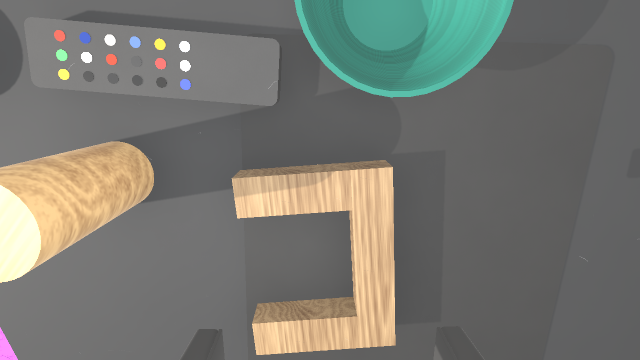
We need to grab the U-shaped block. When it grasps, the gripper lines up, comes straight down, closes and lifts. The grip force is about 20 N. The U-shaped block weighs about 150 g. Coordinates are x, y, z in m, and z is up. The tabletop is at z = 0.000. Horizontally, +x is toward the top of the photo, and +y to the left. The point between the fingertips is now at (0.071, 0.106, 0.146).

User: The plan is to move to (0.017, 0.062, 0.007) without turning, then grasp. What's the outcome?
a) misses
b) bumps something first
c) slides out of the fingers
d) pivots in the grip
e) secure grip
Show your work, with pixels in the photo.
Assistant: Open fingertips: (326, 279) and (422, 278)
Their height above the table: 0.007 m
Way in: clear.
The fingers overlap it by 0.019 m from their tips.
Width at the pads: 0.030 m
Once gripped, the pads press on it about 5° from head-on.
Weight: about 150 g
Center of mass: (334, 258), 0.037 m horizontally from the middle of where it's gripped
The pads can hold that.
Answer: e

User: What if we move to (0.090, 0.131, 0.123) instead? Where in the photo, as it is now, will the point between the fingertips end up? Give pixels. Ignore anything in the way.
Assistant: (269, 273)

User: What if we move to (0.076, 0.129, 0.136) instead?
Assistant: (271, 320)
